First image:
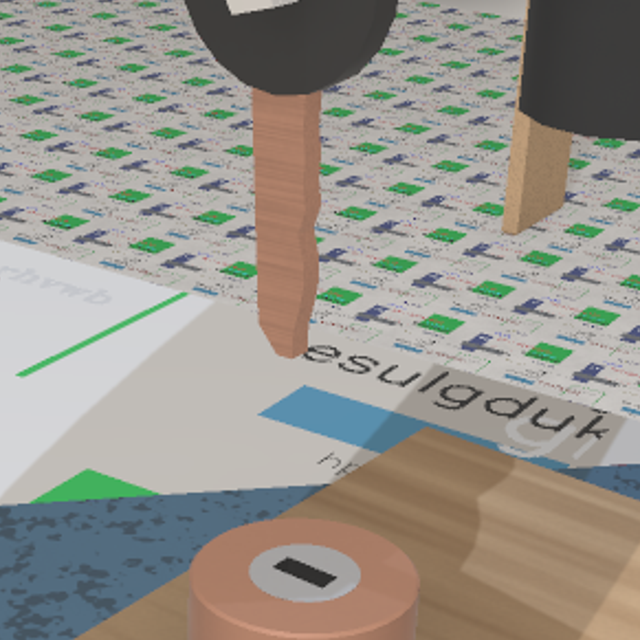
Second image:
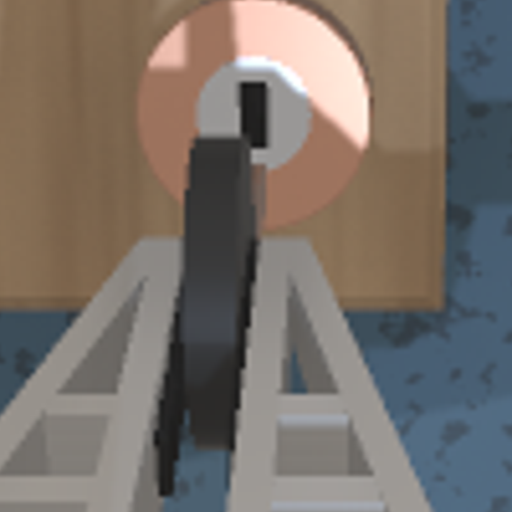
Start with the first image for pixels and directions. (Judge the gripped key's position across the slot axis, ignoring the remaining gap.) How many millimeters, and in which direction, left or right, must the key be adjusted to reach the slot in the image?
2 mm, right
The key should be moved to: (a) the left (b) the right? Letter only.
b
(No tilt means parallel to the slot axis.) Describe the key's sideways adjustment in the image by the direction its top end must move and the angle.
Right, 3°
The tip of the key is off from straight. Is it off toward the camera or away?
toward
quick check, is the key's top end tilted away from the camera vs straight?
yes
